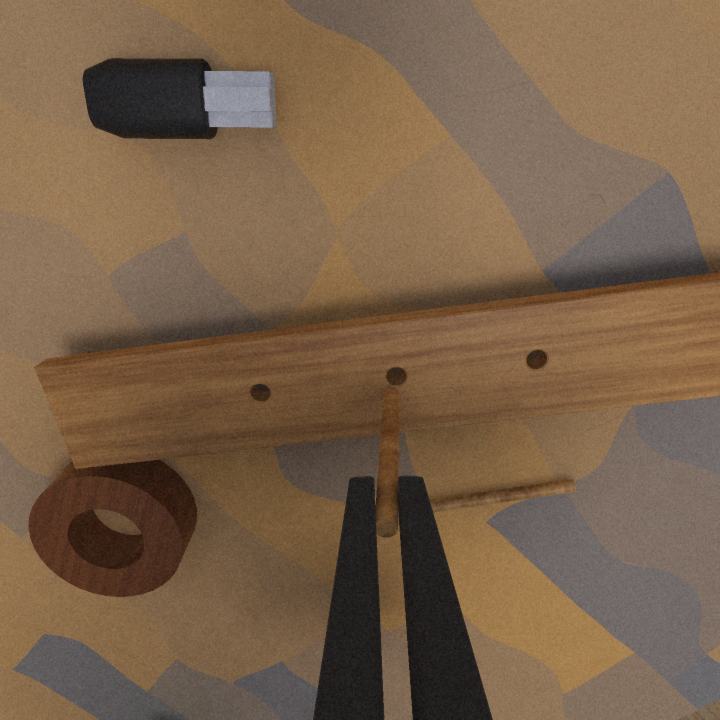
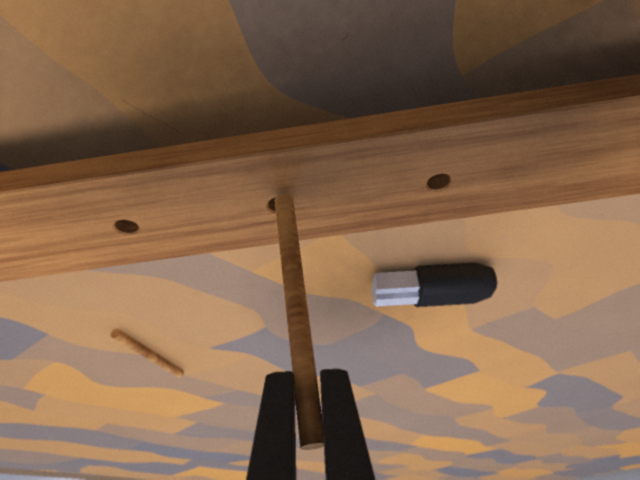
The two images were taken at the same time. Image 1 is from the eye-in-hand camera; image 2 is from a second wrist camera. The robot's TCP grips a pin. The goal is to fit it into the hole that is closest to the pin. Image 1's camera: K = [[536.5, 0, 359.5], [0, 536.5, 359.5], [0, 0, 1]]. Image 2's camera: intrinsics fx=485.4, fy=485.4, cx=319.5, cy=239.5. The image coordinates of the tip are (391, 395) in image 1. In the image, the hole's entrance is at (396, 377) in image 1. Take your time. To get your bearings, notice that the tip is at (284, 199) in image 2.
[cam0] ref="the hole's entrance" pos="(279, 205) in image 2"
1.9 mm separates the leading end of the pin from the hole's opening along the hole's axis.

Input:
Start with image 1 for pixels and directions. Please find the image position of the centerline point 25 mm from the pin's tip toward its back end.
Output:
(389, 446)

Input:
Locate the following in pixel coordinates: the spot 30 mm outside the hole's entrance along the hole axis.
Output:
(403, 437)

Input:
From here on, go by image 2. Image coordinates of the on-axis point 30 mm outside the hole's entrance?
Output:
(283, 326)

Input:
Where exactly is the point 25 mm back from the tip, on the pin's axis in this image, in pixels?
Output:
(295, 300)

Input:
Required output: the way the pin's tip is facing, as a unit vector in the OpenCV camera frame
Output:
[-0.13, -0.81, 0.57]

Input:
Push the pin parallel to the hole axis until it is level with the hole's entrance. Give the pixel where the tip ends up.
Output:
(283, 193)

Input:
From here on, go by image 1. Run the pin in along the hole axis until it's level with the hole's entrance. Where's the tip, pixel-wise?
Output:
(391, 391)

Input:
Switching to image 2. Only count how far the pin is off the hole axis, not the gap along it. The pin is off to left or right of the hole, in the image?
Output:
Right

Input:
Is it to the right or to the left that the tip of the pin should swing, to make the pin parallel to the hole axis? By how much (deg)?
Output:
3° right

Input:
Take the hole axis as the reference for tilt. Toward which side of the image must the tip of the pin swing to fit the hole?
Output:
Right

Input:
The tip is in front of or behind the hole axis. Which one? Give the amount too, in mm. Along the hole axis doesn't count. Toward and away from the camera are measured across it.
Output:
4.3 mm in front

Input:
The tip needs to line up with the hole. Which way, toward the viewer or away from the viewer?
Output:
Away
